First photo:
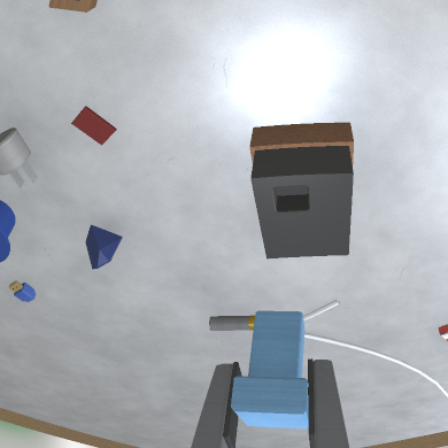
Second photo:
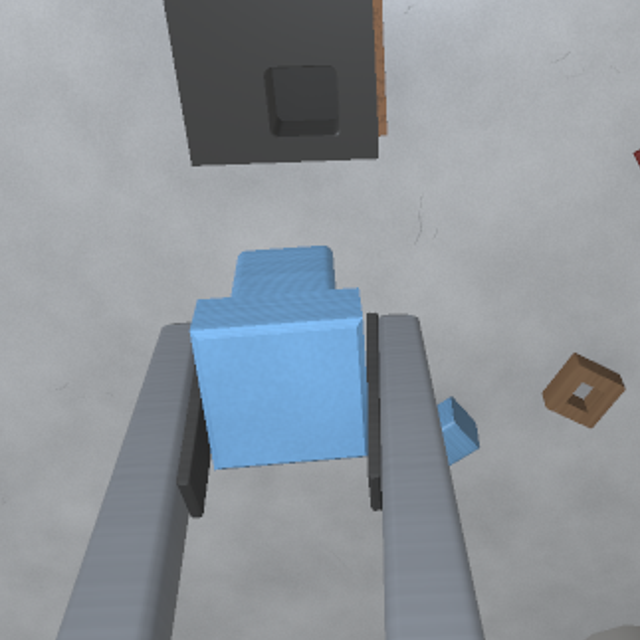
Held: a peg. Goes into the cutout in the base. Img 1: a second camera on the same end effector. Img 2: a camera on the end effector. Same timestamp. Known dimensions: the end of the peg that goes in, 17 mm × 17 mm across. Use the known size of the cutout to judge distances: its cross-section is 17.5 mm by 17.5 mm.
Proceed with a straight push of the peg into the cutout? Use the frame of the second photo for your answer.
No. Tilt the peg's rear end 3 deg to the left and 5 deg away from the viewer, pivoting on its tip. Shift the peg 0.005 m to the left and 0.009 m toward the viewer. Then push it straight in.
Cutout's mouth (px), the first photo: [291, 199]
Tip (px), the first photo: [281, 322]
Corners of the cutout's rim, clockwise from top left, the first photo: [272, 187], [307, 185], [309, 210], [276, 212]
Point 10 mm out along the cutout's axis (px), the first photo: [291, 211]
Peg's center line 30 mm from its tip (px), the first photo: [274, 400]
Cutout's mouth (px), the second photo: [303, 102]
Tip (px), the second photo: [289, 291]
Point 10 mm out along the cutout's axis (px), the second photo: [300, 115]
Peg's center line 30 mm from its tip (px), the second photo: [286, 375]
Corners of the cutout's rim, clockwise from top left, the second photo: [264, 69], [334, 66], [339, 135], [272, 137]
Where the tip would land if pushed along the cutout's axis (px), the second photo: [315, 142]
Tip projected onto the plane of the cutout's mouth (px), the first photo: [285, 183]

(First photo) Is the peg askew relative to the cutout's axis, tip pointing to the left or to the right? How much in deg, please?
Right, 4 deg

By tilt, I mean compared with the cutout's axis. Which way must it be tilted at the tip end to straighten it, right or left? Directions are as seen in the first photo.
left

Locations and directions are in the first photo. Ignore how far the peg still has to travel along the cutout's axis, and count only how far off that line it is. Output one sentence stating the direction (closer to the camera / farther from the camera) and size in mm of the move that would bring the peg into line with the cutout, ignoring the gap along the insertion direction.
Move it 10 mm farther from the camera.
